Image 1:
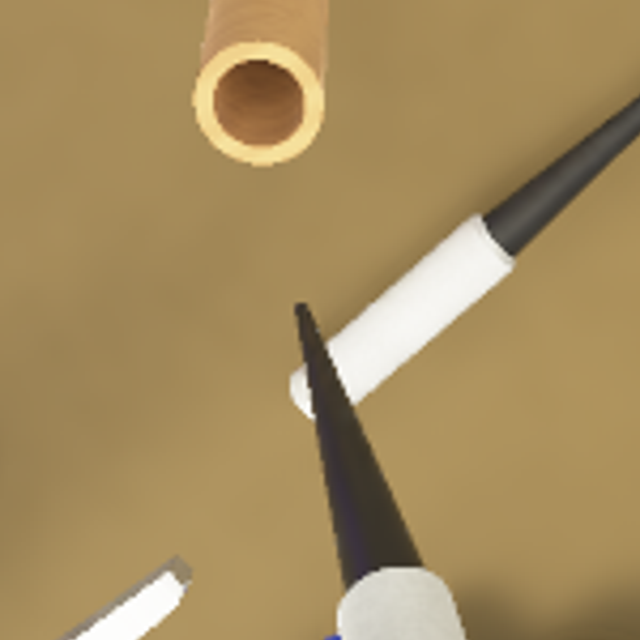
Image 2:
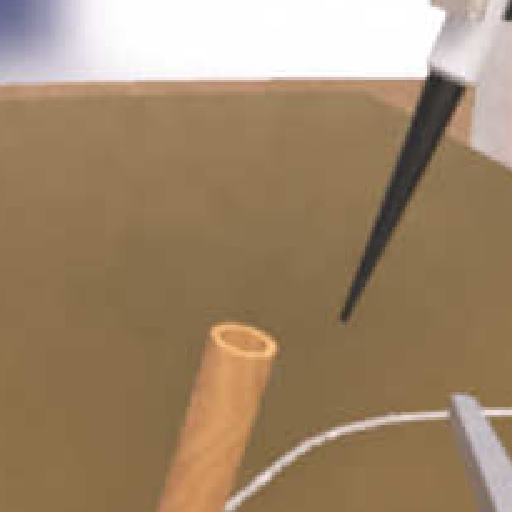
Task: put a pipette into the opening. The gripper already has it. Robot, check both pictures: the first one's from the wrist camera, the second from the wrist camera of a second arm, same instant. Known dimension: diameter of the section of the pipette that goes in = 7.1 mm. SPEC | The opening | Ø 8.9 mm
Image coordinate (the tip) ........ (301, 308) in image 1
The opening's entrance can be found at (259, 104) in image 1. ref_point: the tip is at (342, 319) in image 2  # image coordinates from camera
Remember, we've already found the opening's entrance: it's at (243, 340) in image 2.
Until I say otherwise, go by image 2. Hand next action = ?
Tilt the pipette's back end 6° to the left and 9° toward the viewer, pivoting on its tip. Move the pipette 16 mm to the left and 4 mm away from the viewer. Then guide it straight in.
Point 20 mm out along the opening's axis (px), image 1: (248, 200)
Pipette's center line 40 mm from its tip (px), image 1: (380, 565)
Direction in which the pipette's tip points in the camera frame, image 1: [-0.21, -0.65, 0.73]
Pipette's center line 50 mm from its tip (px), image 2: (458, 51)
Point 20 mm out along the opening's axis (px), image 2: (273, 240)
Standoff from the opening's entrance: 11 mm
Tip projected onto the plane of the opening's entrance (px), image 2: (323, 376)
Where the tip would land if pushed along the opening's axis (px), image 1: (304, 252)
